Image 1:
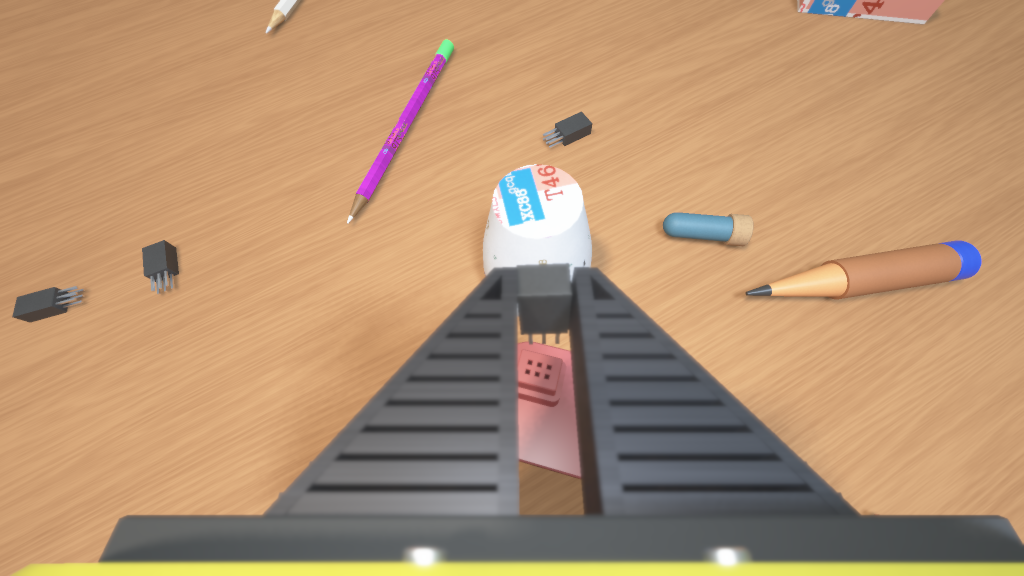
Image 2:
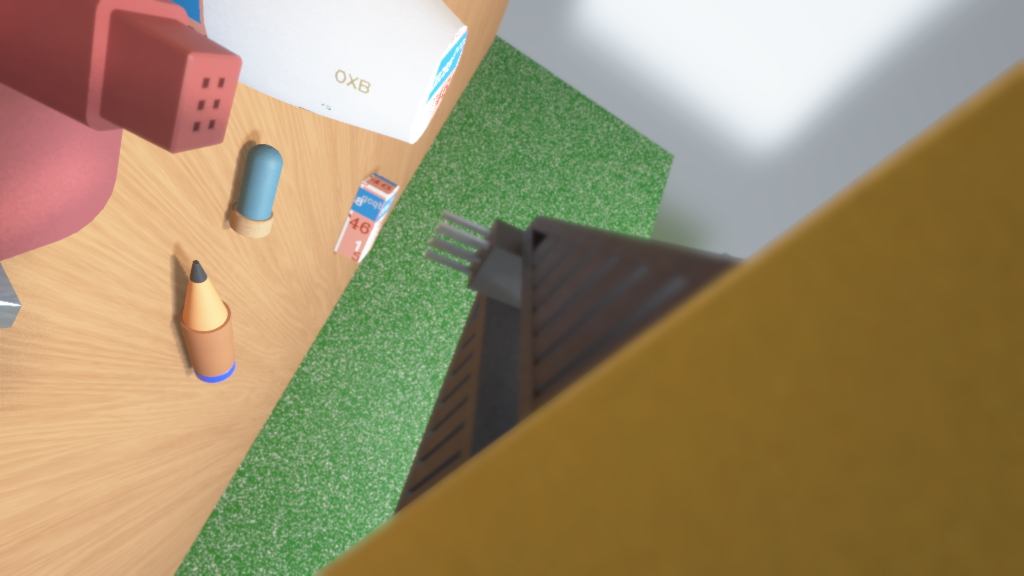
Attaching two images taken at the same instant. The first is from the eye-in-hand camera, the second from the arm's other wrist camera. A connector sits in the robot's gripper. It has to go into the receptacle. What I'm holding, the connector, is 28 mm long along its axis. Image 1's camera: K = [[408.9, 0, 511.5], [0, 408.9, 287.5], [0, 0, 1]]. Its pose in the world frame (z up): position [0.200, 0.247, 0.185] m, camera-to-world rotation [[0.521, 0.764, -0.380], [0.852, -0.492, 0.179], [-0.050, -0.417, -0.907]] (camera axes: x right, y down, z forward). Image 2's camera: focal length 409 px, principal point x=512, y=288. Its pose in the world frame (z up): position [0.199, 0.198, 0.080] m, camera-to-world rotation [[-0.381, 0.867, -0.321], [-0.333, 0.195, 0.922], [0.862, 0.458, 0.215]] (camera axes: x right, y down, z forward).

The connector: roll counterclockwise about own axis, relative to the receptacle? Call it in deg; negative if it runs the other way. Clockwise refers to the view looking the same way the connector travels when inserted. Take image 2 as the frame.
+15
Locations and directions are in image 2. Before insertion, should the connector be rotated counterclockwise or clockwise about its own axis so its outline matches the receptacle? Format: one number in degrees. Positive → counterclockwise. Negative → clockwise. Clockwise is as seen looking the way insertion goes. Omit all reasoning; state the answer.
-15
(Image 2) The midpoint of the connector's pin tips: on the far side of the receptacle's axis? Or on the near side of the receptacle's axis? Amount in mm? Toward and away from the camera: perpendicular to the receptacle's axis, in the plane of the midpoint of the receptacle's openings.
far side, 0.3 mm
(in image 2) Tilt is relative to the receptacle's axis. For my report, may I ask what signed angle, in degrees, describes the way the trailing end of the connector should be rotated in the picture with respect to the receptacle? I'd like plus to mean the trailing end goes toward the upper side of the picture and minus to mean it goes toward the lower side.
-6°
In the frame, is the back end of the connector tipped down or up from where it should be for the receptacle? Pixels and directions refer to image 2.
up
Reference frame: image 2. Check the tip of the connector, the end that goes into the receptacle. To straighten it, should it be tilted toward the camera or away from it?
Away from it
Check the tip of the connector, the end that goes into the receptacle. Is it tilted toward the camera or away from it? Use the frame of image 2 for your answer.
Toward the camera
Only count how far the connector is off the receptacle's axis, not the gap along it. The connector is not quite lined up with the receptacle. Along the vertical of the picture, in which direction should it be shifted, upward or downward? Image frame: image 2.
Upward
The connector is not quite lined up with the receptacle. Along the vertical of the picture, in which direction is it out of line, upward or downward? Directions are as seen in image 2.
Downward
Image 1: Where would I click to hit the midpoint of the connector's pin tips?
x=543, y=336
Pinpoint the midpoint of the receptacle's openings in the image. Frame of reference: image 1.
x=538, y=369
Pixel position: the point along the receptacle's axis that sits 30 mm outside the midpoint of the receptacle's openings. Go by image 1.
x=539, y=344
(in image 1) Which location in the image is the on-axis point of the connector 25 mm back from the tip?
x=543, y=286
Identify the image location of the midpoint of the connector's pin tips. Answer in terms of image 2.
x=433, y=233
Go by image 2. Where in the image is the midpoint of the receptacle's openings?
x=210, y=105
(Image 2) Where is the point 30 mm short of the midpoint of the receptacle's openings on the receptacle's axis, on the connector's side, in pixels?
x=388, y=202
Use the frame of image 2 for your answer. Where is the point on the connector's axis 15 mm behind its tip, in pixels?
x=509, y=265
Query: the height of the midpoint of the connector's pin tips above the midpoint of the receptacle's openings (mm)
39.1 mm
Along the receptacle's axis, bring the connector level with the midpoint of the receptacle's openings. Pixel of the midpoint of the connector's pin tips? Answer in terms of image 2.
x=208, y=112
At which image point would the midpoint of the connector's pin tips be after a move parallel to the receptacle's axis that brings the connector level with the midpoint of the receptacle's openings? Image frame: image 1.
x=541, y=370
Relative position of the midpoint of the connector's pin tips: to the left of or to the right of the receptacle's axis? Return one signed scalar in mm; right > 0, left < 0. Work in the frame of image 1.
+1.1
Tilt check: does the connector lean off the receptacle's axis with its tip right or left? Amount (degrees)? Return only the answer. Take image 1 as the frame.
right, 1°
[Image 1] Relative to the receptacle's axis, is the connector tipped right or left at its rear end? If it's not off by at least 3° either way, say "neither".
neither
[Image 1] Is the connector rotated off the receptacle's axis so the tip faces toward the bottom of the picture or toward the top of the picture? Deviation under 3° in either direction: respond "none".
down
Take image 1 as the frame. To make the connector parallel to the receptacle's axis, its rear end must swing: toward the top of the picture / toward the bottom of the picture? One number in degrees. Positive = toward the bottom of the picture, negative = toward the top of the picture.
+8
